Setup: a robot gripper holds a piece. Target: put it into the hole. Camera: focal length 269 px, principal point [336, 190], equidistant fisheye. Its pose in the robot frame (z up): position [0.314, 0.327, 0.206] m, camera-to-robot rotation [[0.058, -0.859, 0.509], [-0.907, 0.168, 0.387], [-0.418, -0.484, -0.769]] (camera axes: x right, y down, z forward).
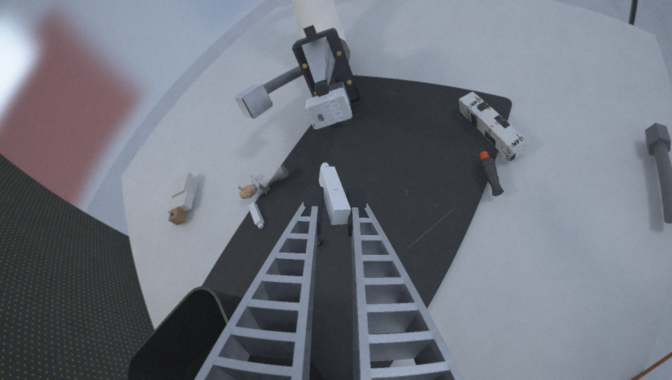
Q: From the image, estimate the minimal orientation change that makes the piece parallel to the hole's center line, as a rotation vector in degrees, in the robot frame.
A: [-3, 3, -9]
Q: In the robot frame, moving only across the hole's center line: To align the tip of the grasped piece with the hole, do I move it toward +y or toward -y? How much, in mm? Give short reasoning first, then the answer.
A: Move to the right ≈ -2.7 mm, along [0.08, -0.88, -0.46]
Move away from the viewer ≈ 0.9 mm, along [-0.34, 0.41, -0.84]
y: -2.7 × -0.88 + 0.9 × 0.41 = 2.7 mm
=> 2.7 mm +y
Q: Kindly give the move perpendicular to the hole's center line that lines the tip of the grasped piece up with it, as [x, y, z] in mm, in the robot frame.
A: [-0.5, 2.8, 0.5]
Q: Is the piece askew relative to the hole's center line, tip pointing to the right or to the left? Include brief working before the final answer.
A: Tip at [324, 167]
30 mm back along its center line: [337, 206]
If it were straight, that would be at [324, 208]
The difference has a component of 12.6 px to the right
At about 2.38 px/mm, that's 12.6 / 2.38 = 5.3 mm
Its tail end leans asin(5.3 / 30) = 10° that way, so its tip points to the left
=> left
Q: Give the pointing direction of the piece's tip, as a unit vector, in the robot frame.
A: [0.90, 0.39, -0.20]
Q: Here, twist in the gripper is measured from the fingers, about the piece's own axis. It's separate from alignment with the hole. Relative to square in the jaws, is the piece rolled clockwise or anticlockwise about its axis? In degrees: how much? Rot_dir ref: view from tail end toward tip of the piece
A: Unclear from this view: somewhere between 17° clockwise and 13° anticlockwise. A closer look or another angle would help.
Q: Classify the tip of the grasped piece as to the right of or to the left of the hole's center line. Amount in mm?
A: 2.7 mm right
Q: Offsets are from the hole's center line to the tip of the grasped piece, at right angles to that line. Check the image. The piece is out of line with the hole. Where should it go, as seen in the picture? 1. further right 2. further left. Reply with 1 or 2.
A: 2
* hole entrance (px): [320, 118]
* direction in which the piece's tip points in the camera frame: [-0.21, -0.61, 0.76]
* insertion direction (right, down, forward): [-0.04, -0.63, 0.77]
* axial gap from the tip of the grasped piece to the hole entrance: 62.8 mm
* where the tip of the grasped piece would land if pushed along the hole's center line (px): [324, 117]
